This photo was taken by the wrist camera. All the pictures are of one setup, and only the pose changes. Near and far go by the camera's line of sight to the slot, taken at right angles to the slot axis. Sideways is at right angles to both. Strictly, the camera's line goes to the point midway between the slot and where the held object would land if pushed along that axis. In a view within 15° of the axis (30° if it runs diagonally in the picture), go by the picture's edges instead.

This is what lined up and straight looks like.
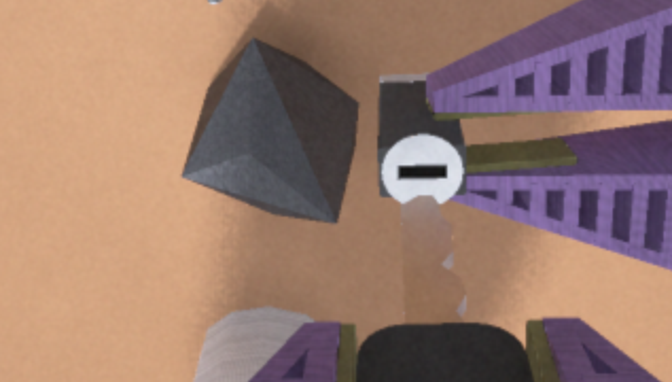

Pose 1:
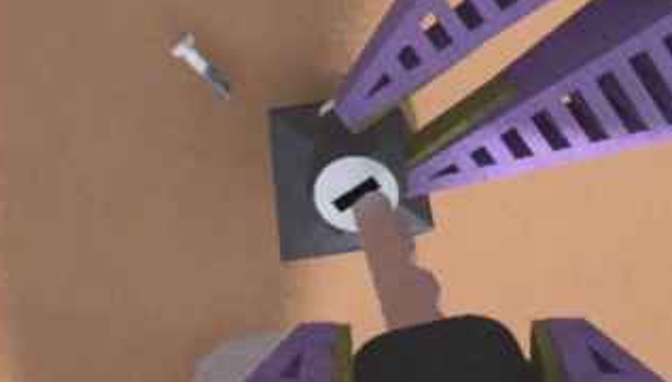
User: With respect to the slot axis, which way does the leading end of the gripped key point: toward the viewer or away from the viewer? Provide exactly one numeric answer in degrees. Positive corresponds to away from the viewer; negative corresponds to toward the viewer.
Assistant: 0
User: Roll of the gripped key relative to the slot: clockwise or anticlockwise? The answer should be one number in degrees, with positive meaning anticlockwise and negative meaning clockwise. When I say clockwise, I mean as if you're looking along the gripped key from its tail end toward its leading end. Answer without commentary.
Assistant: -28
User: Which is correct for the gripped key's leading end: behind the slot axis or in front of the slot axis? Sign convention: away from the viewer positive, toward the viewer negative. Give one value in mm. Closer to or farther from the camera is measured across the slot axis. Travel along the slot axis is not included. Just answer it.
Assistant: -2.3

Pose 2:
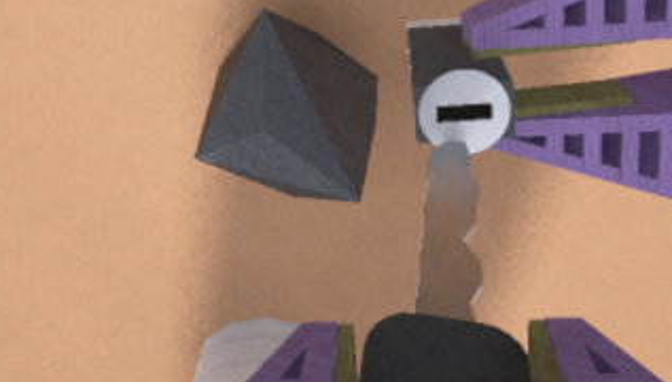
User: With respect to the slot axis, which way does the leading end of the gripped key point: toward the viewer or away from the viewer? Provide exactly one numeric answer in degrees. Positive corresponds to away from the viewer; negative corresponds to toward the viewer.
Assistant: -14
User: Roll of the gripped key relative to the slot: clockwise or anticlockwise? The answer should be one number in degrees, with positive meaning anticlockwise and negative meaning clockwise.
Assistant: -10
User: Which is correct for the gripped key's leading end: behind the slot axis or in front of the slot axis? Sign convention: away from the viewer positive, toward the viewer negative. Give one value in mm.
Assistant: 4.3

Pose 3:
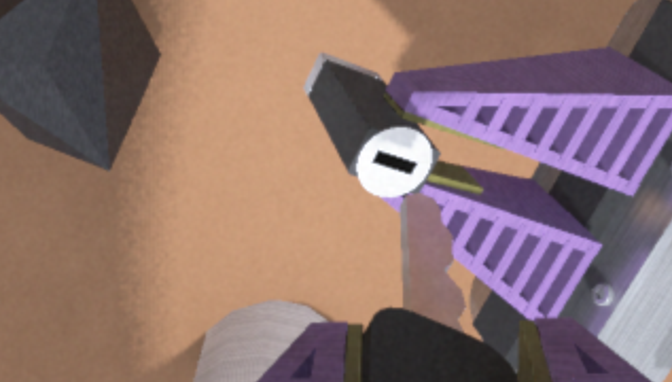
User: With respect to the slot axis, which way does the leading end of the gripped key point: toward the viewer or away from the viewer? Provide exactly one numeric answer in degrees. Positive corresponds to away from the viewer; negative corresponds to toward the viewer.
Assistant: 12
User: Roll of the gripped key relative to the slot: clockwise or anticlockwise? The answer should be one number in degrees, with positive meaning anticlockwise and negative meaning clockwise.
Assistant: 1
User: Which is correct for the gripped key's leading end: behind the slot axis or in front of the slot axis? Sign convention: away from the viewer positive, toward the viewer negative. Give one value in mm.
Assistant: -1.2

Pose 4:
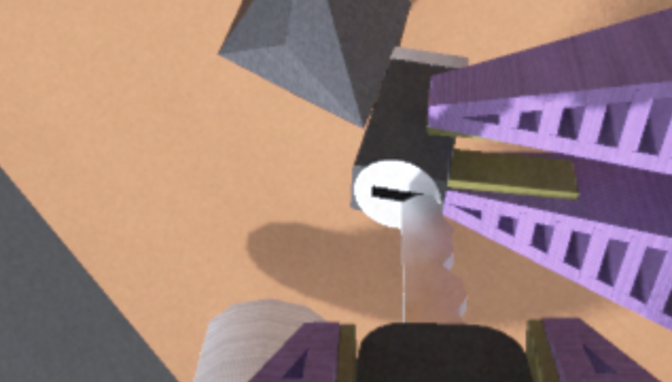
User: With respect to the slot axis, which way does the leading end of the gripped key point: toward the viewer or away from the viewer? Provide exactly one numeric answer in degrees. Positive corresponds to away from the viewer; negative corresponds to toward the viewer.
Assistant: 15
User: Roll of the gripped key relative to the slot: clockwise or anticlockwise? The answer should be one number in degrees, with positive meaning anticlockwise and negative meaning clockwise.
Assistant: 3
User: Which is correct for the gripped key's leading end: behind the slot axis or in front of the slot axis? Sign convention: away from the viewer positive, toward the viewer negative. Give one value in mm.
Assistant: -0.8

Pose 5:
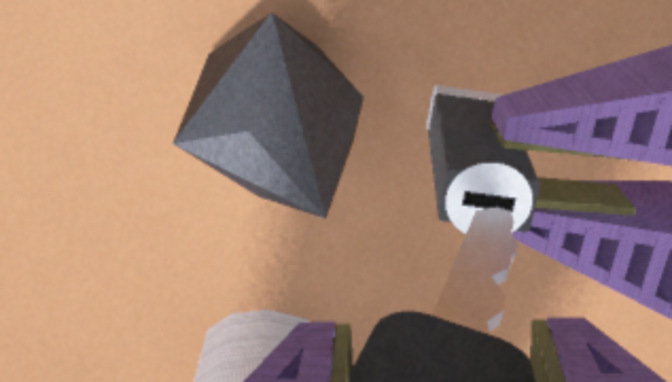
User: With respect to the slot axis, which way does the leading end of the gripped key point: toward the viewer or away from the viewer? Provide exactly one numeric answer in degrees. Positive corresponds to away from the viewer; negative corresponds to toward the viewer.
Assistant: 8
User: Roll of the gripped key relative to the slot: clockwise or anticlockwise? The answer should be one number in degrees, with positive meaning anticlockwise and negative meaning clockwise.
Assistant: -1
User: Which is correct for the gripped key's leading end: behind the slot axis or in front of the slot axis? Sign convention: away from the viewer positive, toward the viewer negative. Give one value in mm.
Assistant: 0.8

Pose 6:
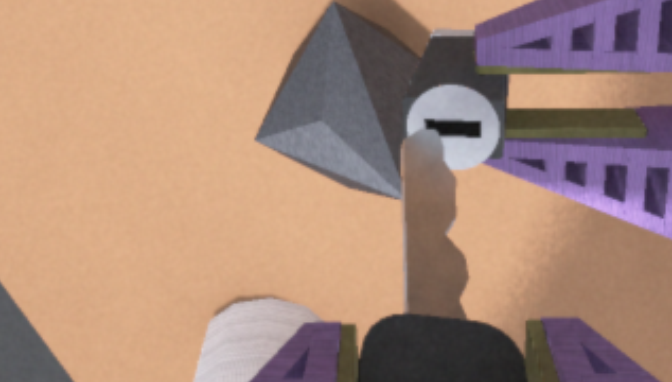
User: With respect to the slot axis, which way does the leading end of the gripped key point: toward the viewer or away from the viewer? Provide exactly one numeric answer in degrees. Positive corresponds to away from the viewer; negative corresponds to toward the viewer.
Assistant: -17
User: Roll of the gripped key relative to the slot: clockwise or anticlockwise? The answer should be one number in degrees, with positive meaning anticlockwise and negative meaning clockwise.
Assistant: -13
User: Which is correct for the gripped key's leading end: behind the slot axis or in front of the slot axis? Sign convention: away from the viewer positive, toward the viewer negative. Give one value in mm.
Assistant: 1.8

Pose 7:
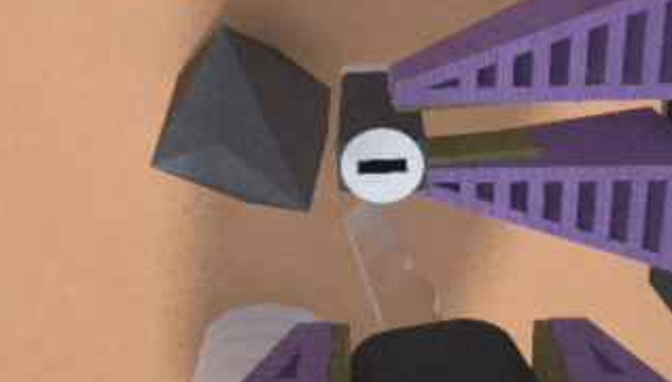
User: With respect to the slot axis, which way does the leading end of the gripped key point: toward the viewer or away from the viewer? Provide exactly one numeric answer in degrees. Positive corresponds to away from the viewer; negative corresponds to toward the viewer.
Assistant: 3
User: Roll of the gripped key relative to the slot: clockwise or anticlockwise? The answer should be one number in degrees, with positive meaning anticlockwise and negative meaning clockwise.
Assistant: 0
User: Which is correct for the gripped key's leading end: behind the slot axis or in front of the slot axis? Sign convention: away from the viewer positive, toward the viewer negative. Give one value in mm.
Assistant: 2.7
